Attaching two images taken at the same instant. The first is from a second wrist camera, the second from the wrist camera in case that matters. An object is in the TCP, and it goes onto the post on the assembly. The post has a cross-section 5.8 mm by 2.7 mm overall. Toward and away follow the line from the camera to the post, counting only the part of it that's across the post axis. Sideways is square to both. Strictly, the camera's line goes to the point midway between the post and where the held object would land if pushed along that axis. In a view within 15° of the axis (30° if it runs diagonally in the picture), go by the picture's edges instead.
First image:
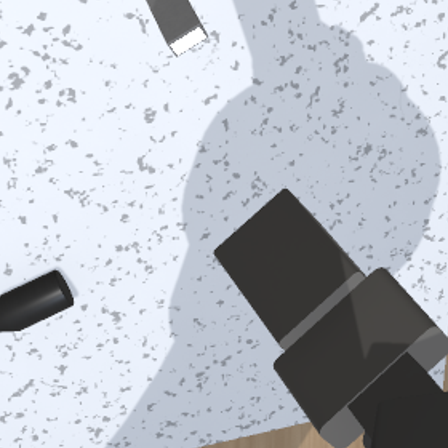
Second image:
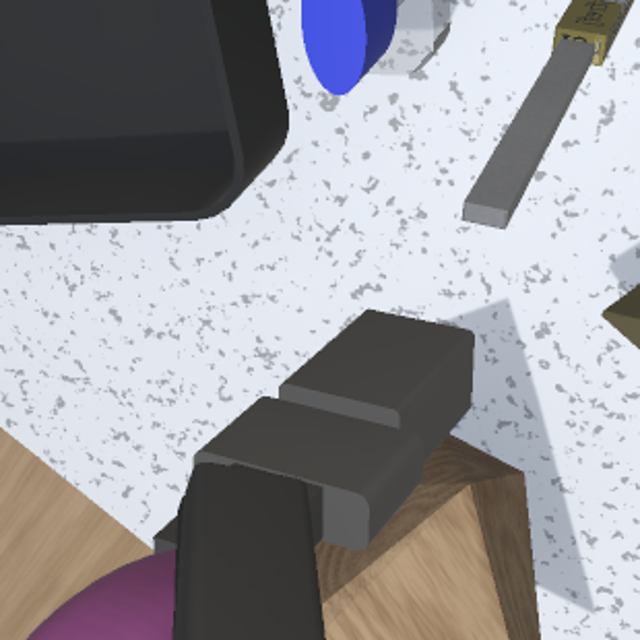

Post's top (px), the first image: [188, 41]
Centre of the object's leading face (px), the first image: [267, 237]
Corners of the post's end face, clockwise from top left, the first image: [167, 44], [200, 24], [209, 37], [176, 58]
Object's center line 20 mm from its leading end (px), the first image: [342, 332]
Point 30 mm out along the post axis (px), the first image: [237, 135]
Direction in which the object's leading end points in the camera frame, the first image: [-0.54, -0.49, 0.69]
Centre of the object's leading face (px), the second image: [418, 358]
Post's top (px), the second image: [483, 216]
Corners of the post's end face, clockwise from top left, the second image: [463, 202], [507, 212], [504, 231], [460, 221]
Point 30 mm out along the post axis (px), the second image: [420, 331]
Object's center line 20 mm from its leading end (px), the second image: [331, 446]
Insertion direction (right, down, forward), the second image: [0.37, -0.40, 0.84]
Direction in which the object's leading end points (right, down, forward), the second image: [0.48, -0.29, 0.83]
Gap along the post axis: 44 mm
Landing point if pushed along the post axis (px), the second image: [514, 181]
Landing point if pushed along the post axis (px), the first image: [190, 80]

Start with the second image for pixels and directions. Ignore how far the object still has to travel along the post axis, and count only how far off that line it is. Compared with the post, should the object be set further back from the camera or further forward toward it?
Further back

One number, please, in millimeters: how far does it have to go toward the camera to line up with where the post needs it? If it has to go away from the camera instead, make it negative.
-7 mm

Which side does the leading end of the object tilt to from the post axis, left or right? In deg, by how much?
9° right

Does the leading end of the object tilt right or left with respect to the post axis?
Right

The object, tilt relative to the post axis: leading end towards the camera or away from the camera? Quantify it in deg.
3° away

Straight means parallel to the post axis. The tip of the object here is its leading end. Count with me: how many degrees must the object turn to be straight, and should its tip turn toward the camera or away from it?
3 degrees, toward the camera.

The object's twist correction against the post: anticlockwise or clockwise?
The twist correction is clockwise.

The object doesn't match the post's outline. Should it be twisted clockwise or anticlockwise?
clockwise
